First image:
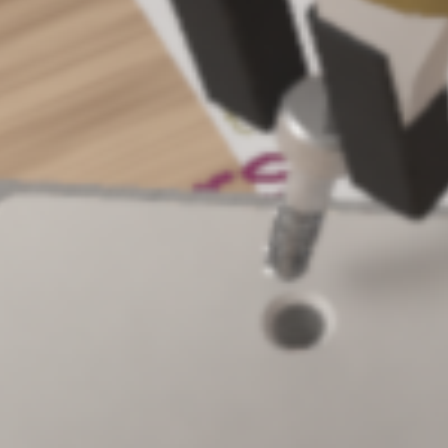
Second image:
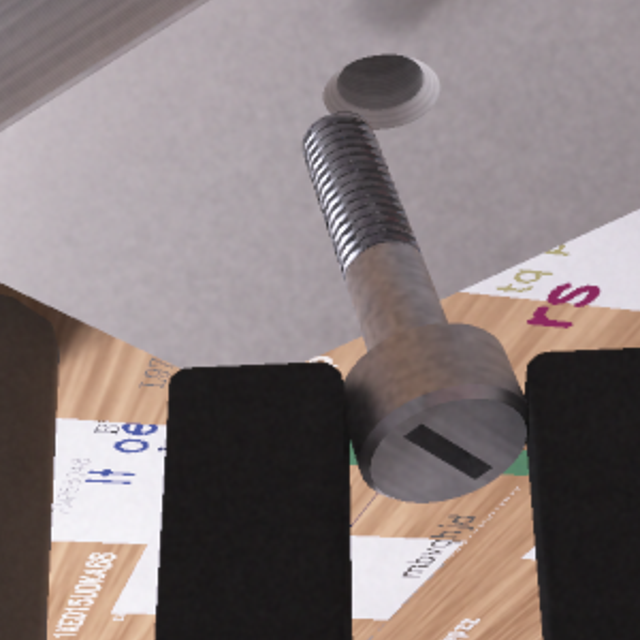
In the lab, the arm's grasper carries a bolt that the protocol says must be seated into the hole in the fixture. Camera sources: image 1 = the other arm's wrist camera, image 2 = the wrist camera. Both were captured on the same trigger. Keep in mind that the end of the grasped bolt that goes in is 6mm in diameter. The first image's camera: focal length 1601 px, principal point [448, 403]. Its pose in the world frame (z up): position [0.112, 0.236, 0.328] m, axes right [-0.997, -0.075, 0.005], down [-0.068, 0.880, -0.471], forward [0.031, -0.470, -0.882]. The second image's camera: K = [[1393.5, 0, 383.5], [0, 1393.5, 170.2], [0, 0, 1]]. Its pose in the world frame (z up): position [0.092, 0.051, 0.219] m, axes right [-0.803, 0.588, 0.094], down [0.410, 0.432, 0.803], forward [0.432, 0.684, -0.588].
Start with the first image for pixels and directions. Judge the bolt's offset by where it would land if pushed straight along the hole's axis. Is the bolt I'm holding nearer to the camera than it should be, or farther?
It's farther than it should be.
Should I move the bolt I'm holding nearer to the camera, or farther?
I should move it nearer.
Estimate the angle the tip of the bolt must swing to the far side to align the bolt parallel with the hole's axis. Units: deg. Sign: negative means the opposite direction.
0
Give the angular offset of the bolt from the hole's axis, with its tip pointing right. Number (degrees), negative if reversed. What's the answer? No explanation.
-15
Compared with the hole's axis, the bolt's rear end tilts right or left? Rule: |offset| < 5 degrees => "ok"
Right
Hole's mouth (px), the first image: [298, 321]
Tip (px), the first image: [285, 263]
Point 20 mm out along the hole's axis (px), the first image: [285, 236]
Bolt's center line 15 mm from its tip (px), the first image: [306, 194]
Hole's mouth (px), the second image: [381, 93]
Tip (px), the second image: [337, 139]
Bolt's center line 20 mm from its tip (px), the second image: [403, 323]
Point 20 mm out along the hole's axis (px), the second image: [406, 299]
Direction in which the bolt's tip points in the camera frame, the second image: [-0.25, -0.65, 0.72]
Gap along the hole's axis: 6.6 mm
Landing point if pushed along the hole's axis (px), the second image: [331, 75]
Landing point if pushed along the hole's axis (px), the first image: [289, 290]
